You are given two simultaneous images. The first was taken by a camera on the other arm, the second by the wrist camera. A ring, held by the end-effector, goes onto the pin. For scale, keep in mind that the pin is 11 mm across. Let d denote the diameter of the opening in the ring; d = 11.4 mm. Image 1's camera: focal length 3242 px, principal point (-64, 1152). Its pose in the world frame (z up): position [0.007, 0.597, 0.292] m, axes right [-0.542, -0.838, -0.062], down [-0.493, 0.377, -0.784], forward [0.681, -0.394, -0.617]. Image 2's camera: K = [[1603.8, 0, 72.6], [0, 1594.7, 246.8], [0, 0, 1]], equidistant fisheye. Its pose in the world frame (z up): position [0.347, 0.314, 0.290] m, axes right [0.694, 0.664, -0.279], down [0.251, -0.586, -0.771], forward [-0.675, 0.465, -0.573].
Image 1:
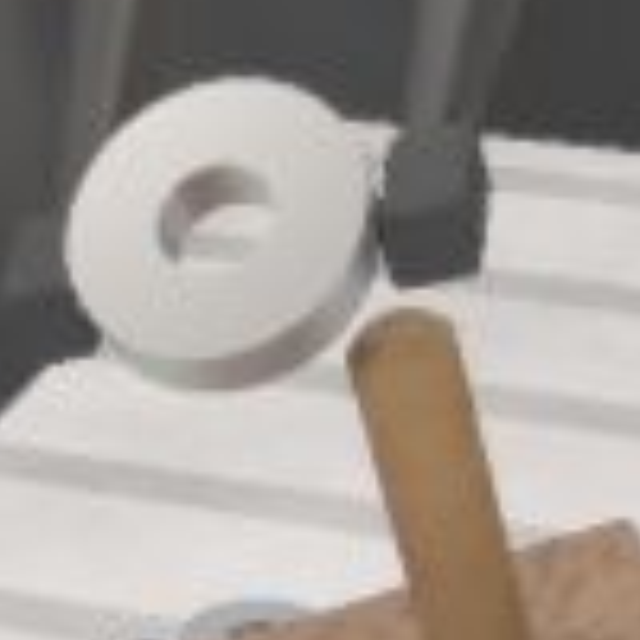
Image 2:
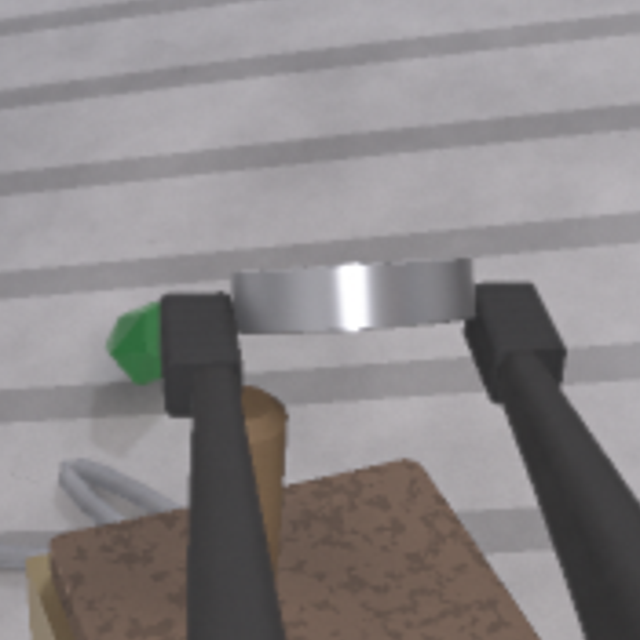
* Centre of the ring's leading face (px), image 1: (234, 257)
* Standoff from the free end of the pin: 10.6 mm

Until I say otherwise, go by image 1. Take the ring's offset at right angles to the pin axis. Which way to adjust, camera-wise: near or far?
Near.

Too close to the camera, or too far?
Too far.

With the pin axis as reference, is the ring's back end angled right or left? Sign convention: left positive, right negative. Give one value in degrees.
5
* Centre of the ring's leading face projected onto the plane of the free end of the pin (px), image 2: (349, 394)
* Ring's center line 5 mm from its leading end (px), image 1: (220, 230)
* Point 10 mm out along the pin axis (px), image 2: (246, 336)
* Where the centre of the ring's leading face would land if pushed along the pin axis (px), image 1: (263, 354)

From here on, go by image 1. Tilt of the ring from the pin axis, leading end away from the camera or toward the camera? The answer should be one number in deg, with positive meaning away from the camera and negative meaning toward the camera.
33
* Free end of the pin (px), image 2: (244, 402)
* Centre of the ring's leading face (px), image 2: (355, 325)
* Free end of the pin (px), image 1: (395, 324)

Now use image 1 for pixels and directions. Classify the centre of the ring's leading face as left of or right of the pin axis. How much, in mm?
Left, 12.9 mm
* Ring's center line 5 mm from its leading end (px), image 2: (352, 283)
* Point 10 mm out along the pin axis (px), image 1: (370, 230)
